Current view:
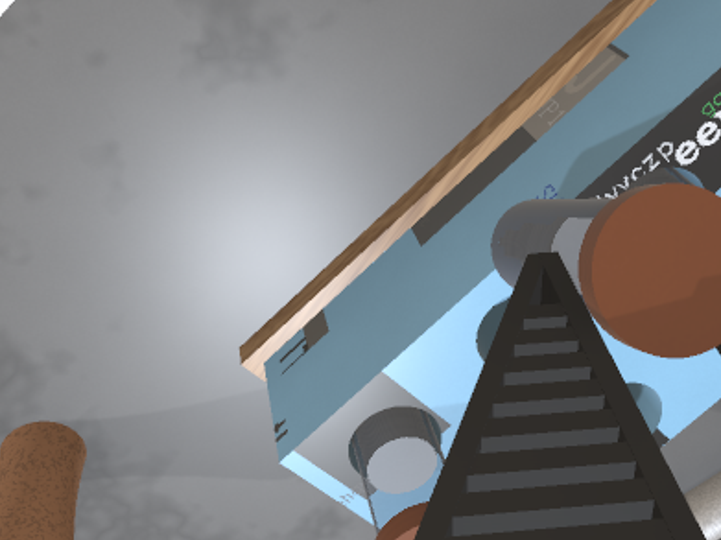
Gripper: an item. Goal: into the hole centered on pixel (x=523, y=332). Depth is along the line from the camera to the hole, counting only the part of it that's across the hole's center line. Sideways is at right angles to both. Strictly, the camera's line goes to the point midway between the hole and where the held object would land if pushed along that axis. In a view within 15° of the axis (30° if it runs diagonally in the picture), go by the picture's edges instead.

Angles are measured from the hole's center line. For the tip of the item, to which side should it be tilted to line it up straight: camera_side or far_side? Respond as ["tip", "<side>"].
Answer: ["tip", "camera_side"]

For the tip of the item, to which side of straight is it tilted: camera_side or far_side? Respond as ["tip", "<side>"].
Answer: ["tip", "far_side"]

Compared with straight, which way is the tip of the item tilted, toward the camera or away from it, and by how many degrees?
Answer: Away from the camera, 24.4°

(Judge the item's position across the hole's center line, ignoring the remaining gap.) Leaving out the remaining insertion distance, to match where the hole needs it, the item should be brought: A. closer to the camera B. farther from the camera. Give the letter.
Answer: B

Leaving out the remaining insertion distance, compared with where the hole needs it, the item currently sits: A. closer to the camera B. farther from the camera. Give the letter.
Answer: A
